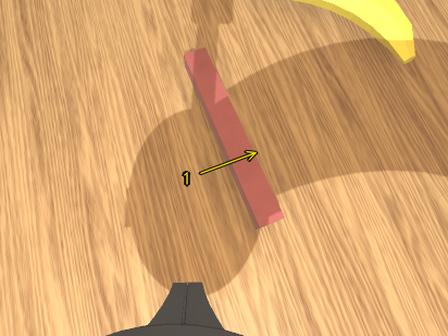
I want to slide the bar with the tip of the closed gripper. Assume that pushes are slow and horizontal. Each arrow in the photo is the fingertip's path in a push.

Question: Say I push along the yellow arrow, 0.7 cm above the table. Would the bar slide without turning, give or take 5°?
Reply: No.
